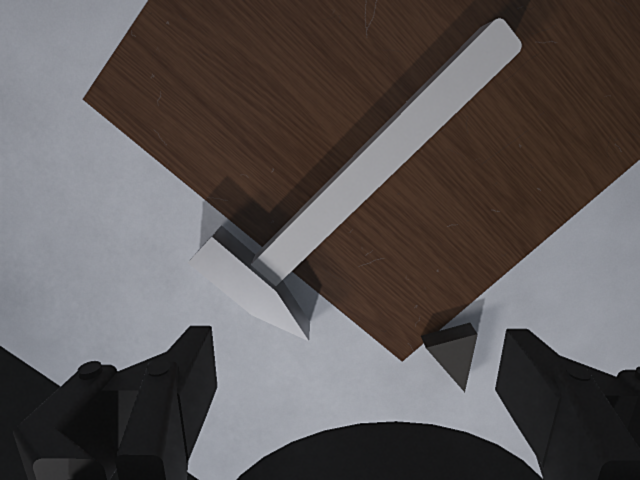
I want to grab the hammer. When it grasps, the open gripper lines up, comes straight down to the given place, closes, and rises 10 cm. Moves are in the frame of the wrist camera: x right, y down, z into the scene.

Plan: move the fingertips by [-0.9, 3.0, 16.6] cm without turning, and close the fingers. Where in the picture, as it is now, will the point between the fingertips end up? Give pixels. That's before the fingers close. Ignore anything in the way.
[322, 329]

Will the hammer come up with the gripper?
No
